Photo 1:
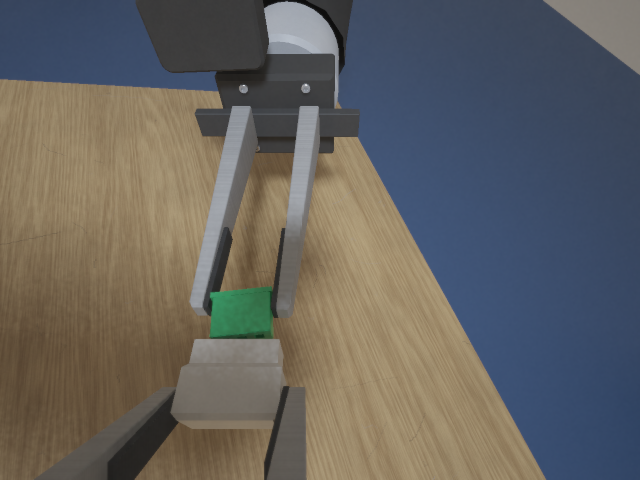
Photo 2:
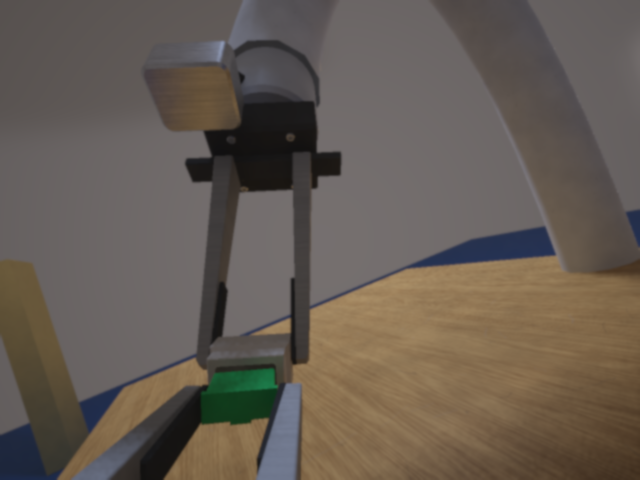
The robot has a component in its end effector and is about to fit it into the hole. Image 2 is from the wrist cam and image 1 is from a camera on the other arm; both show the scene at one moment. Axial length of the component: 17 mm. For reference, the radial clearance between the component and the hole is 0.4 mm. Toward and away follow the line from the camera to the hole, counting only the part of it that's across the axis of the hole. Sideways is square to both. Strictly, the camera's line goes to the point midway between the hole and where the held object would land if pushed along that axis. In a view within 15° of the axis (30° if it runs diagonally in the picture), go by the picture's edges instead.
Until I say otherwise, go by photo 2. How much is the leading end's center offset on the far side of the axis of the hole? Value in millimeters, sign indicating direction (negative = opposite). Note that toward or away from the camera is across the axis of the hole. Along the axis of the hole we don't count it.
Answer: +0.2

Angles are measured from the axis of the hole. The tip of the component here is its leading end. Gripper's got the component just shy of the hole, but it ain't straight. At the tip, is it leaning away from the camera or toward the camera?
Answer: Away

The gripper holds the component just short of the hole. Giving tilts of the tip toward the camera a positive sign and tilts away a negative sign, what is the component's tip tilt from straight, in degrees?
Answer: -3.1°

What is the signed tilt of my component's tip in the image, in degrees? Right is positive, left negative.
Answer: -5.6°
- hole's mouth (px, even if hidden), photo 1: (241,346)
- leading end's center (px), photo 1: (242,338)
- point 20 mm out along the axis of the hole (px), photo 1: (248,295)
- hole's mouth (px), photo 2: (246,378)
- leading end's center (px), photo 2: (244,382)
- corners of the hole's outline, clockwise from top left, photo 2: (214,367), (275,363), (277,389), (216,392)
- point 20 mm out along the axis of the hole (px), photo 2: (233,405)
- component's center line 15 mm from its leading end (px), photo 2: (240,402)
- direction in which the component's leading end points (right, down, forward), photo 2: [-0.14, 0.00, 0.99]
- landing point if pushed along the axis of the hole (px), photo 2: (246,378)
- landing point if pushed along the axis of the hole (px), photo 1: (241,347)
